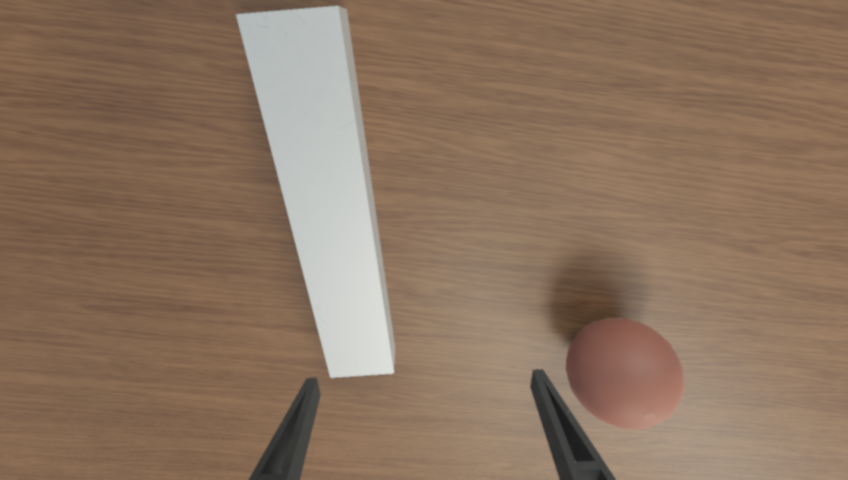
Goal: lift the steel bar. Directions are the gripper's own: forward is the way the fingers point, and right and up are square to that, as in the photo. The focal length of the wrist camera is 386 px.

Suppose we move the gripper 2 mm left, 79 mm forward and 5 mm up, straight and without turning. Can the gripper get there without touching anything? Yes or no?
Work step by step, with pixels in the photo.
Path of the gripper's tip: [425, 382] to [416, 240]
Height above the table: 117 mm to 38 mm
Nothing is in the way.
Answer: Yes

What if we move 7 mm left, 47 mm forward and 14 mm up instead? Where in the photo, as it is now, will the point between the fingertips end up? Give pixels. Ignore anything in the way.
[403, 259]

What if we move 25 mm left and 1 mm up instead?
[338, 383]

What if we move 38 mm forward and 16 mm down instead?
[423, 336]

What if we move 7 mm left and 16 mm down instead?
[404, 419]

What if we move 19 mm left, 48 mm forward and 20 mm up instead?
[371, 244]
